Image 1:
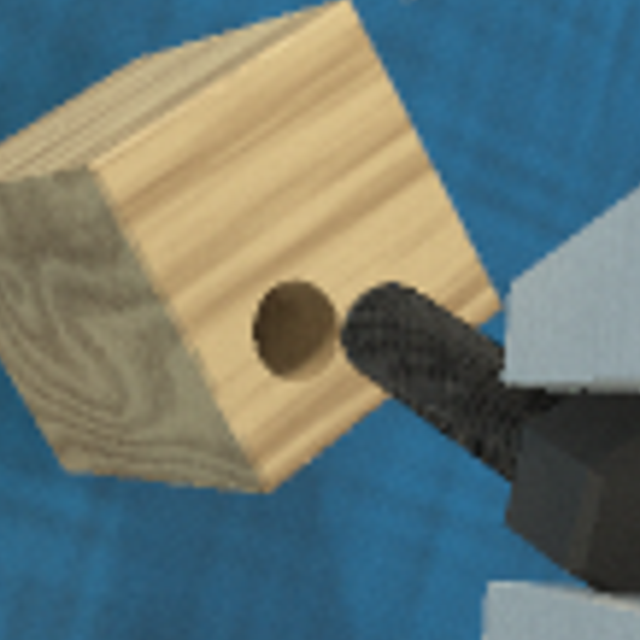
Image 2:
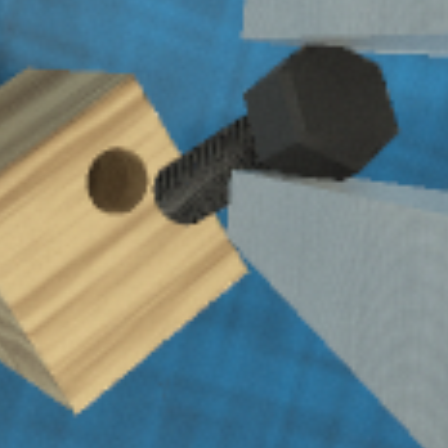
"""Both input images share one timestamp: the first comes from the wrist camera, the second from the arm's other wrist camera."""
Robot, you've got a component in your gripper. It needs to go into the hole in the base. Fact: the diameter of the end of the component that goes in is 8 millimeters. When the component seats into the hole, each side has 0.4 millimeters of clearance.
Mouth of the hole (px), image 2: [117, 181]
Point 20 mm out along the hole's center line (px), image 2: [189, 198]
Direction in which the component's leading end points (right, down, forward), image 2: [-0.39, 0.40, 0.83]
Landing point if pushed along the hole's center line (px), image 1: [281, 329]
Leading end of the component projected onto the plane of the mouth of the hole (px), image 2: [128, 181]
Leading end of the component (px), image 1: [381, 326]
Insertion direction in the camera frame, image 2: [-0.39, 0.04, 0.92]
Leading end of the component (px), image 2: [180, 194]
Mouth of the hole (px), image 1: [296, 331]
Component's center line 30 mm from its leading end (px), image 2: [316, 115]
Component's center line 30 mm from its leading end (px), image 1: [613, 485]

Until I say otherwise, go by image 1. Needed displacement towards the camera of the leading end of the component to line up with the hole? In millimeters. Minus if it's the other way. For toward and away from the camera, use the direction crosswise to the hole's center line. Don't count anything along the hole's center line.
-1.5

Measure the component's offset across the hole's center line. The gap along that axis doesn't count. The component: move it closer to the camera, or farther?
Farther
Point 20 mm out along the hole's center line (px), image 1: [435, 327]

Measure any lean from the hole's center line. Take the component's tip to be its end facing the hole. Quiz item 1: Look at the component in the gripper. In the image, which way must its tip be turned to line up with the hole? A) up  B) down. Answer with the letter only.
B

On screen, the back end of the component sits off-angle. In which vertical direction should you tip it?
Up
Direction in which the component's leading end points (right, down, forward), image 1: [-0.46, -0.34, 0.82]

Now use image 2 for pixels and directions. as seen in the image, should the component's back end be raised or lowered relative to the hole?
it should be lowered.

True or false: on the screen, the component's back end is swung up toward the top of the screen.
True
